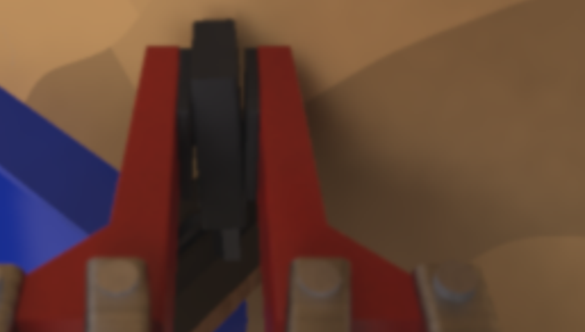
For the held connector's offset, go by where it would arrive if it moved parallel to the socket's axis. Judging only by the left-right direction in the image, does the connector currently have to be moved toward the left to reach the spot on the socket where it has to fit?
Yes

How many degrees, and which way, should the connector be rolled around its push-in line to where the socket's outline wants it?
40° clockwise.

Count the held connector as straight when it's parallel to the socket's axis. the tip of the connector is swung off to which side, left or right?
right

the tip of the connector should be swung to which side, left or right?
left

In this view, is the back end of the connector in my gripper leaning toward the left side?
Yes
